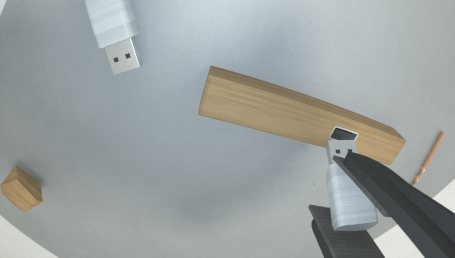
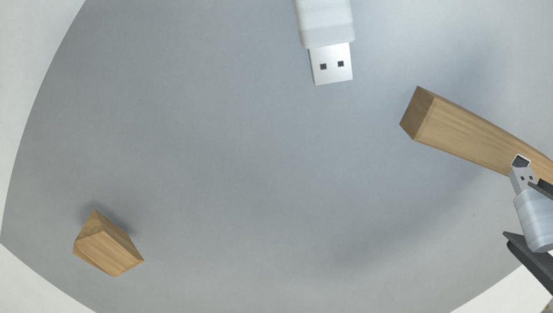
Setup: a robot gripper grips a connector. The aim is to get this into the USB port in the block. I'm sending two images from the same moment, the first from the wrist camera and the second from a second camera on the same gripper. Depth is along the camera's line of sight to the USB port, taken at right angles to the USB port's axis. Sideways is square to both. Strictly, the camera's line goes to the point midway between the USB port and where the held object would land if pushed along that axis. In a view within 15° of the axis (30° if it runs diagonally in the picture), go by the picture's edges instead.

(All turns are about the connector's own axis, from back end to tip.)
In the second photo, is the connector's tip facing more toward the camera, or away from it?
Away
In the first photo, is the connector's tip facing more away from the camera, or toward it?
Away
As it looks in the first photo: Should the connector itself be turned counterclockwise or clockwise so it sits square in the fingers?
Clockwise
